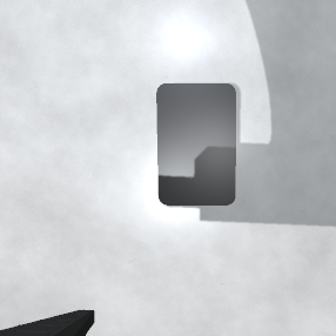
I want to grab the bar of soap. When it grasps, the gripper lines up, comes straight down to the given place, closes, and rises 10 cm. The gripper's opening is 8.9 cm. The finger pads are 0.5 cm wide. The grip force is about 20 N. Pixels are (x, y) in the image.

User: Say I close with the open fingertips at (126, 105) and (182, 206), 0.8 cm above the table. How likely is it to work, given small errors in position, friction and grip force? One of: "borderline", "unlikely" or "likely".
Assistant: unlikely
